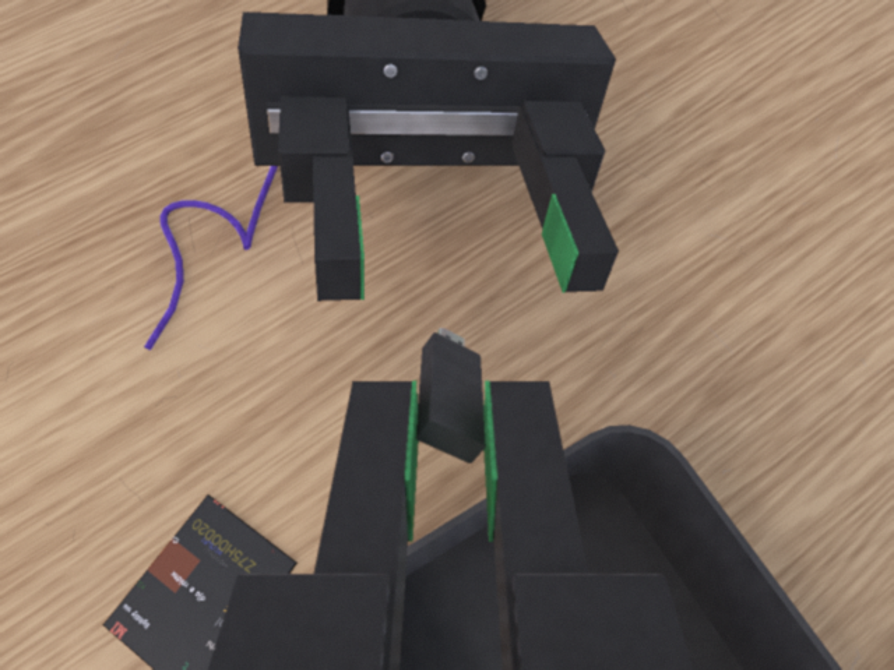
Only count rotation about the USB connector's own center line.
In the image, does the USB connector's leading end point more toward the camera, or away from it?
away
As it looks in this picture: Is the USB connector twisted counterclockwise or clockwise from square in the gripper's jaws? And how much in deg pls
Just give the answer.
31 degrees clockwise
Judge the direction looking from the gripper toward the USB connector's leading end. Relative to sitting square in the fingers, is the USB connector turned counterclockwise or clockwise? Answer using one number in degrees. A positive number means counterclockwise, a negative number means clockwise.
-31
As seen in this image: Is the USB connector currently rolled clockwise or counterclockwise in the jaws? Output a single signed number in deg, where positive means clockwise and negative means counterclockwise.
31
